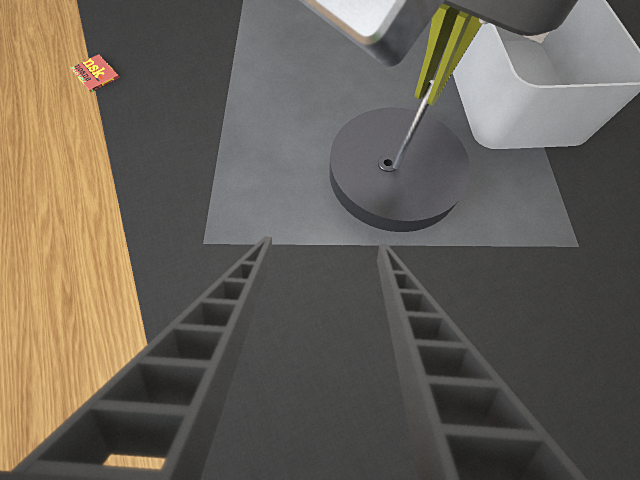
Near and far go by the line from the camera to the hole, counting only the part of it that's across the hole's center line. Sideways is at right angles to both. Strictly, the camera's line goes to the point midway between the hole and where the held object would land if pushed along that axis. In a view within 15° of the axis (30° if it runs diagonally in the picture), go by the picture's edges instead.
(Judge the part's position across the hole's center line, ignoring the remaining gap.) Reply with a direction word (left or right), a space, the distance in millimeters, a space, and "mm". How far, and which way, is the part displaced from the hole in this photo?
right 7 mm
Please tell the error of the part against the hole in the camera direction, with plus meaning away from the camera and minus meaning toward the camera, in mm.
-2 mm
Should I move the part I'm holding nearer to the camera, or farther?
I should move it farther.
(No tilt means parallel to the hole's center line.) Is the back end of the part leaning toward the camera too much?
No
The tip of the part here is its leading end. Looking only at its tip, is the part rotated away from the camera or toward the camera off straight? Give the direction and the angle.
Toward the camera, 15.8°
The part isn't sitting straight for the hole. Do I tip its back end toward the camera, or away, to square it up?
Toward
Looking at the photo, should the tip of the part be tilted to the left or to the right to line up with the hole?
To the right.
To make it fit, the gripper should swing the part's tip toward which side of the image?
Right
